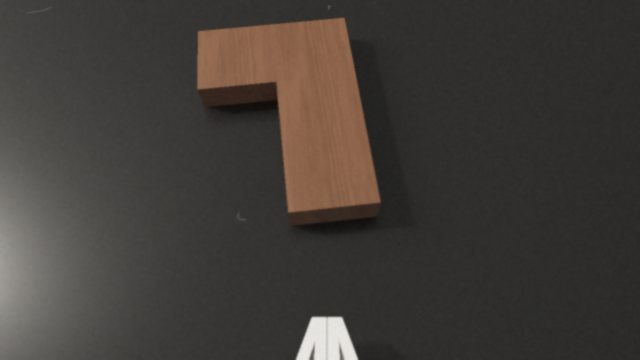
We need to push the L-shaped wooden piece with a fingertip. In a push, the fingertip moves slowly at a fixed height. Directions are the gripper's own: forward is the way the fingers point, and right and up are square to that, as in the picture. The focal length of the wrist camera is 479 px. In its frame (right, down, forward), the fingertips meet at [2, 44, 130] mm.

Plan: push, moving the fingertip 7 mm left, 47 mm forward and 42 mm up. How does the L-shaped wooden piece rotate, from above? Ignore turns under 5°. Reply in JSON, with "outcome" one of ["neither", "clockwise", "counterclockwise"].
{"outcome": "neither"}
